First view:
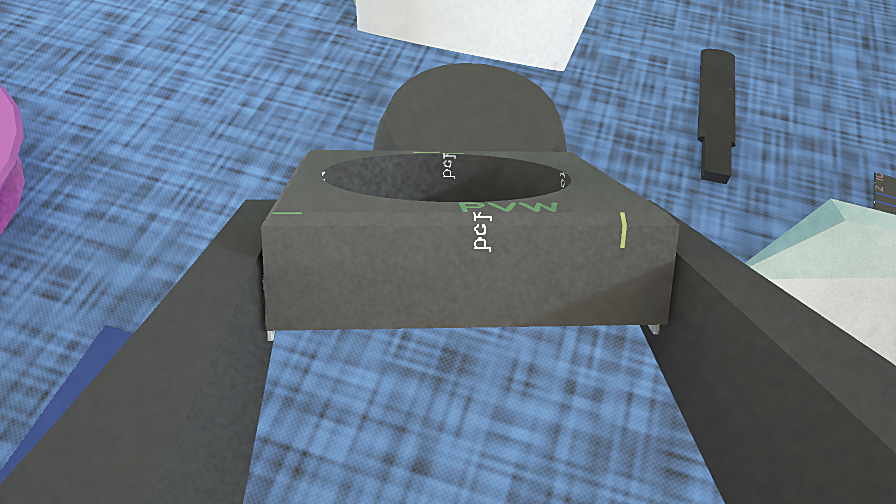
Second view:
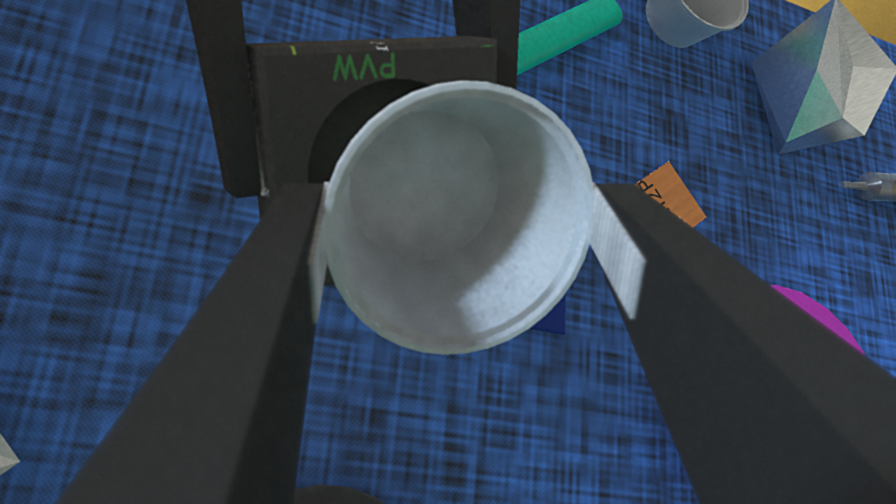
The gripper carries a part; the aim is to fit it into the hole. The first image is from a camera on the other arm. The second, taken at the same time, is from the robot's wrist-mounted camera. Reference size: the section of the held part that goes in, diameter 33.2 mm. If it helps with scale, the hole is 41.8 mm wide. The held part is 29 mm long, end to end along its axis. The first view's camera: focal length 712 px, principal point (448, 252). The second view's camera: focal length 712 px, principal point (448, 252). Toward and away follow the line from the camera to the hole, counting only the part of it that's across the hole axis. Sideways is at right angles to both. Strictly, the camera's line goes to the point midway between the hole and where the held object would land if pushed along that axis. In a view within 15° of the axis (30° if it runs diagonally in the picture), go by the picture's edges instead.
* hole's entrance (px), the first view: (446, 173)
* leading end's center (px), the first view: (461, 50)
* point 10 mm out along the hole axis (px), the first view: (447, 114)
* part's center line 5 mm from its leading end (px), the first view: (467, 17)
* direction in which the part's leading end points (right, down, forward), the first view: [-0.19, 0.94, 0.29]
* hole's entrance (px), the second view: (397, 171)
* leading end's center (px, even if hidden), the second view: (424, 186)
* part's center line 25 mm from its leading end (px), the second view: (459, 220)
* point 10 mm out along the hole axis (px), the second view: (414, 181)
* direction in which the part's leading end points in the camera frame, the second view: [-0.27, -0.32, 0.91]
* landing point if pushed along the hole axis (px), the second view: (389, 166)
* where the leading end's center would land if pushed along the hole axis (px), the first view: (458, 175)
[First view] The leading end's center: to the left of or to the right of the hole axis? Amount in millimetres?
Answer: right, 2.0 mm
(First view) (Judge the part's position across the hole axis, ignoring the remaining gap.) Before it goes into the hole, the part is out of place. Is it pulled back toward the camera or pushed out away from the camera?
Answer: Pulled back
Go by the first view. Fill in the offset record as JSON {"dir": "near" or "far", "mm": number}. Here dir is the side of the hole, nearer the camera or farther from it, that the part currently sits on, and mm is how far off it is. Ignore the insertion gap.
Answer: {"dir": "near", "mm": 1.3}
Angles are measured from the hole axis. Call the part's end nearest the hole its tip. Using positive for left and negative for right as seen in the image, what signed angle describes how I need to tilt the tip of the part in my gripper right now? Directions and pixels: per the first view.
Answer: -10°
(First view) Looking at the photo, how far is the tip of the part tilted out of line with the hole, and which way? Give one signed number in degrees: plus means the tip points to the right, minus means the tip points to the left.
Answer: -10°
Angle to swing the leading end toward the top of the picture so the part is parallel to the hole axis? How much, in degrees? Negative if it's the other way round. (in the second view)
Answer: -5
